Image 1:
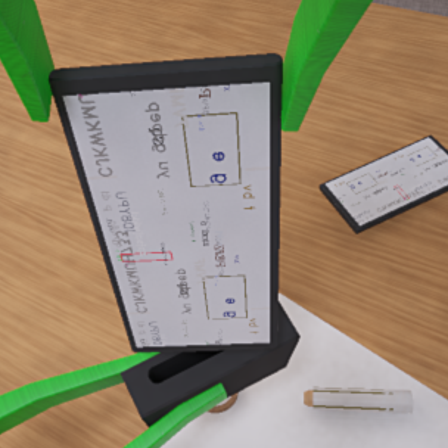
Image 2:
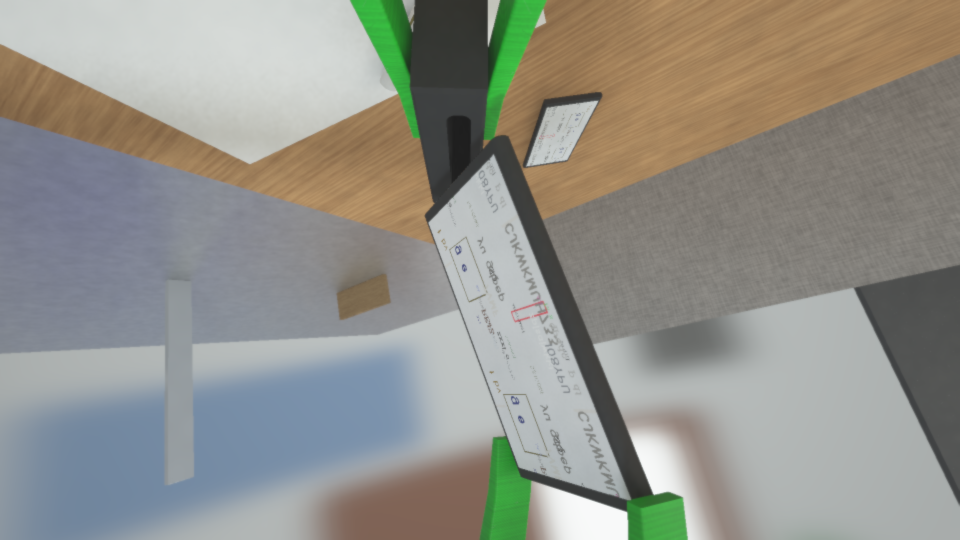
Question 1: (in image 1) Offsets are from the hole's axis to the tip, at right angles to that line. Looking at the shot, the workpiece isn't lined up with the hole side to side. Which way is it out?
Left
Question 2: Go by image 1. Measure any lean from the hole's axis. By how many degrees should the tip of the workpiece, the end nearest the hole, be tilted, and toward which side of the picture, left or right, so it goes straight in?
3° to the left
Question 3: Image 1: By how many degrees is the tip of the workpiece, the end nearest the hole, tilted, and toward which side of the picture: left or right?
3° to the right
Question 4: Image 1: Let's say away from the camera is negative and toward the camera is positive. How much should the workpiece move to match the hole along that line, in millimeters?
-2.1 mm
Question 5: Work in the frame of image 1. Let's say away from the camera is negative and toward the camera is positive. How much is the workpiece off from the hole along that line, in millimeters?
+2.1 mm
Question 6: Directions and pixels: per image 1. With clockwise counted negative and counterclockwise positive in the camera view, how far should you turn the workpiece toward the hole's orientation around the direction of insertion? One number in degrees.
+28°
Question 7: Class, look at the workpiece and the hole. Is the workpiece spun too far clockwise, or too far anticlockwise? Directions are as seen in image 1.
clockwise
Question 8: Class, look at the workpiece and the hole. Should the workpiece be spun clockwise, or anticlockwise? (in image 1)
anticlockwise
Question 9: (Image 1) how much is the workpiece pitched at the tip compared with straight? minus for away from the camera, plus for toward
+22°
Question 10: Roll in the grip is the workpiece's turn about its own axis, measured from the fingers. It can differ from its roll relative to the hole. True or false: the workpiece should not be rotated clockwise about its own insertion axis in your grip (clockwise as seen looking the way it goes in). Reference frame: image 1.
True
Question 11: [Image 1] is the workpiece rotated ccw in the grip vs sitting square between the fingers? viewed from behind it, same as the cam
no
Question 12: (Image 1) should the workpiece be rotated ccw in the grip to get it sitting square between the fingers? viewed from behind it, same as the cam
yes
